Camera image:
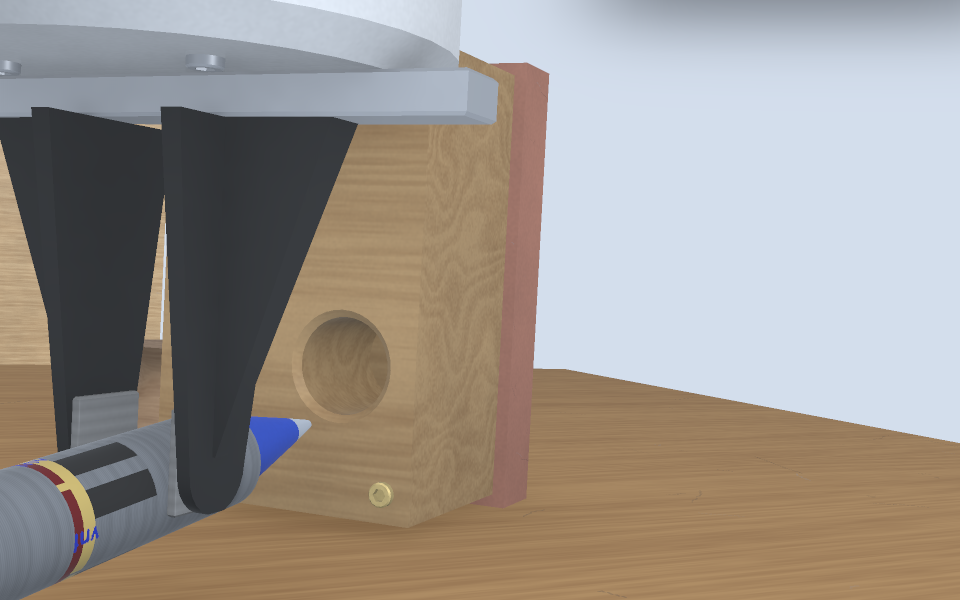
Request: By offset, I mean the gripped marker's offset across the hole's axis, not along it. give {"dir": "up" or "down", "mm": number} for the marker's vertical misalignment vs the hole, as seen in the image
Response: {"dir": "down", "mm": 10}
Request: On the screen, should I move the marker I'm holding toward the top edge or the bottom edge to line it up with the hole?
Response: top
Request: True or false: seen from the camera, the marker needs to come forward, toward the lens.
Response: True
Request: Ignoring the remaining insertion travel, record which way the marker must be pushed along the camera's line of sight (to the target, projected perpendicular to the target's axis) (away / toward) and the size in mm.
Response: Toward, 2 mm
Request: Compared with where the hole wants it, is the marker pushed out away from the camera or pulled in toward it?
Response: Pushed out
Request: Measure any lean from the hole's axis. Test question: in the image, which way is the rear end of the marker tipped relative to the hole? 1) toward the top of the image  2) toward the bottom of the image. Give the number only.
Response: 2
